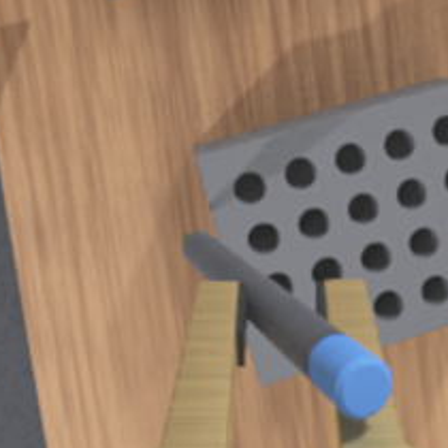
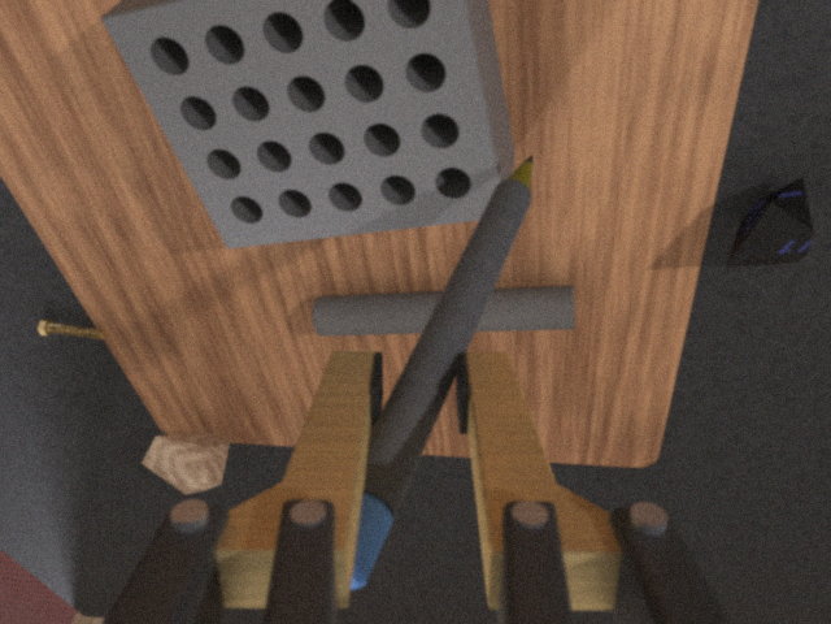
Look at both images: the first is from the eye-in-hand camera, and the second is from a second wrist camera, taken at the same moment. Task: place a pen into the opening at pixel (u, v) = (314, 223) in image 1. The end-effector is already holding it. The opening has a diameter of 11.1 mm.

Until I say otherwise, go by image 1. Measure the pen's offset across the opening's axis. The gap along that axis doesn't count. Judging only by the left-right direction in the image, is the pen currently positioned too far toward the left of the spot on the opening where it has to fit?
Yes

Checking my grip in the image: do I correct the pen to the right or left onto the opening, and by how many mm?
Right, 43.8 mm

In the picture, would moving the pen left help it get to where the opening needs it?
No

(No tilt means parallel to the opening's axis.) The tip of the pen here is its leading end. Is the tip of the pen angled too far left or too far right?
Too far left

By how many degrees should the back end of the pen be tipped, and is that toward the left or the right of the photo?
12°, toward the left.

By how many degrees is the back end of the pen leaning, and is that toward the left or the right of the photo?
12°, toward the right.

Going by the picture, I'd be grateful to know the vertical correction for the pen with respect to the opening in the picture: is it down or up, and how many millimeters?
Up, 1.5 mm
